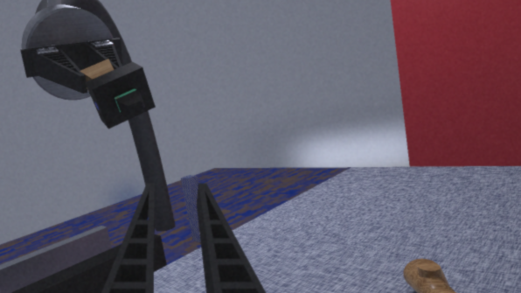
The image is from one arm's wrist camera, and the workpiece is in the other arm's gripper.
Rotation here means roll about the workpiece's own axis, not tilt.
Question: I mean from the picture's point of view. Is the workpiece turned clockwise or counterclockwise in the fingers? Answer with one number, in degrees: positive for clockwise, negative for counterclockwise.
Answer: -15
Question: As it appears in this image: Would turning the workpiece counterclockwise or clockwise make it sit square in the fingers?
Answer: Clockwise
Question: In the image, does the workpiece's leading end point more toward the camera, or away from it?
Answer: Toward
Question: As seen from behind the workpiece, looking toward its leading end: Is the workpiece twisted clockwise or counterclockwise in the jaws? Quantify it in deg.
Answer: 15° clockwise
